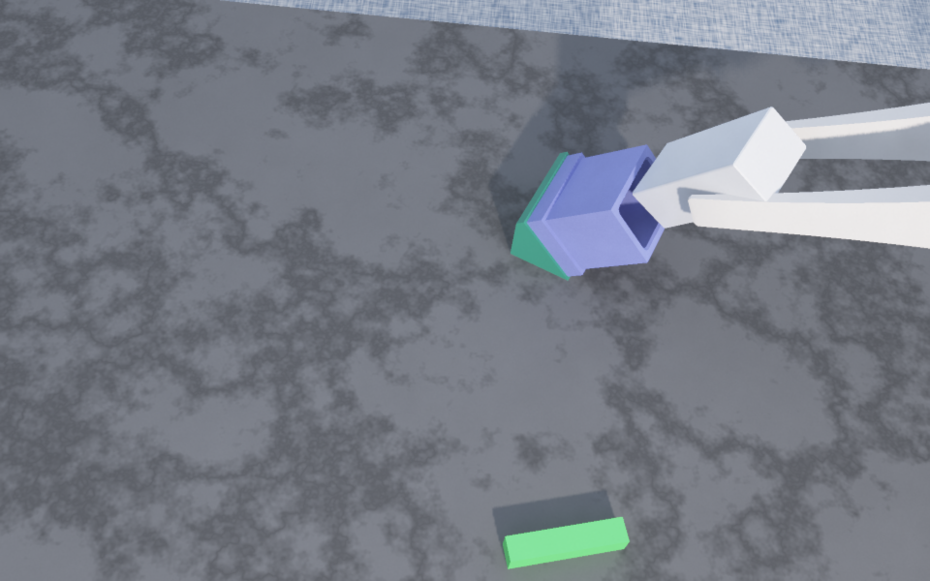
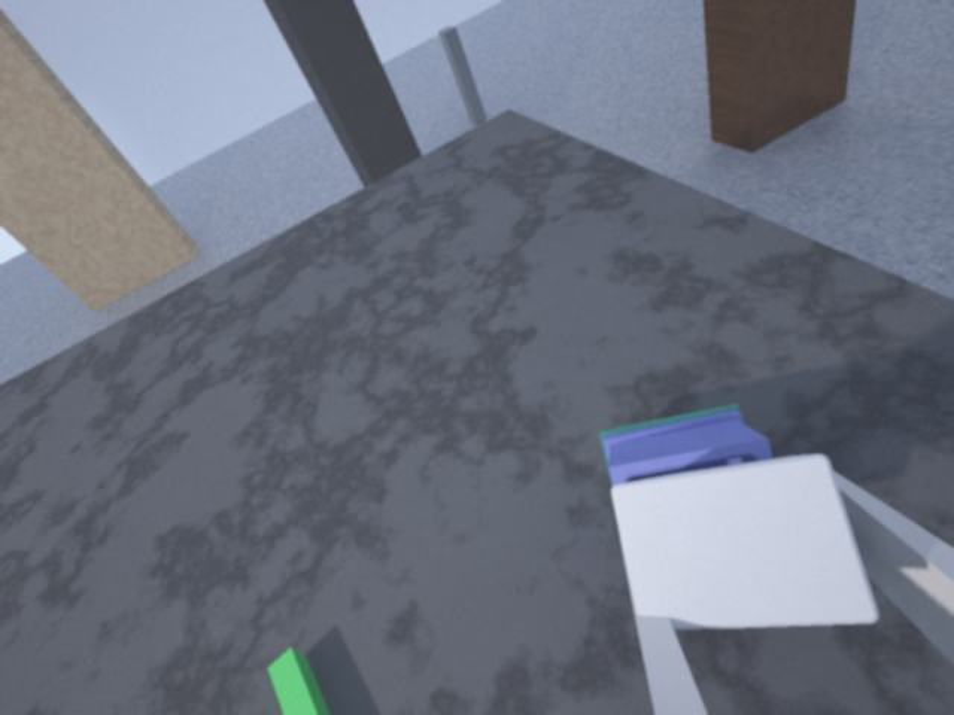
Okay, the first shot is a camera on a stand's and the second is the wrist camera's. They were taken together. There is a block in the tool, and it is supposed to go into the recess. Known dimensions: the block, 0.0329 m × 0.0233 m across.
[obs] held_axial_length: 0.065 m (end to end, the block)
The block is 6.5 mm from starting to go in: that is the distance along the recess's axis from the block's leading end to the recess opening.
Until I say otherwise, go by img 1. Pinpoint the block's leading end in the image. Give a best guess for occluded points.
[666, 185]
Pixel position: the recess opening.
[647, 203]
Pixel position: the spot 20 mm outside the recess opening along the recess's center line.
[684, 197]
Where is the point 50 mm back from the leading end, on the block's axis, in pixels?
[743, 163]
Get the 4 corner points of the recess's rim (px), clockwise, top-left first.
[648, 157], [673, 196], [646, 249], [619, 210]
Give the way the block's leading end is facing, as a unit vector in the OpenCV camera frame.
[-0.44, 0.08, 0.90]
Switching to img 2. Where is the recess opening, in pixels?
[700, 511]
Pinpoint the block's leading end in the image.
[741, 510]
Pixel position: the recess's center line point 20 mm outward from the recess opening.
[713, 536]
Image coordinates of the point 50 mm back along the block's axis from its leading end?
[733, 534]
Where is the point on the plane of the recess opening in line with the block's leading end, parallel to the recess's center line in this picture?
[735, 503]
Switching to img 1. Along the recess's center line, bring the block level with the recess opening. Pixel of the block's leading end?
[654, 187]
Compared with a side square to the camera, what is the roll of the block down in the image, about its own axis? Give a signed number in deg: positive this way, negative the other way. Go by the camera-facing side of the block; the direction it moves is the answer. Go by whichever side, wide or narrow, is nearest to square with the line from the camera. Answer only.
33
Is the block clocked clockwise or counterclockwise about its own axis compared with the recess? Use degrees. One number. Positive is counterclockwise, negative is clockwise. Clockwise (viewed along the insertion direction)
0
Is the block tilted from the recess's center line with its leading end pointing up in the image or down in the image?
Down
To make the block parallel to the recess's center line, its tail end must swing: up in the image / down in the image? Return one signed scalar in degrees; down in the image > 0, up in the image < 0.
4
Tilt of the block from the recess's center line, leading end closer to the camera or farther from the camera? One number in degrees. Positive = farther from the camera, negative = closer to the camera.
16
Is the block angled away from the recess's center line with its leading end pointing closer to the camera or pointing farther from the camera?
Farther
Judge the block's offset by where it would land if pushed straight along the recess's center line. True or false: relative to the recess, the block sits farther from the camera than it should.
True
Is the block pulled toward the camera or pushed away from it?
pushed
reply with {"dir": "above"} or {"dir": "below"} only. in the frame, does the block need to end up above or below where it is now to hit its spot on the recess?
{"dir": "below"}
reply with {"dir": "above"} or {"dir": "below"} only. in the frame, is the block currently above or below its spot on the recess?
{"dir": "above"}
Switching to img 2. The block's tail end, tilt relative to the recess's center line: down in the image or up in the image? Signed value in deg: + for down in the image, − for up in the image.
-10
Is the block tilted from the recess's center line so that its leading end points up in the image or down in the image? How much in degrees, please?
Down, 10 deg
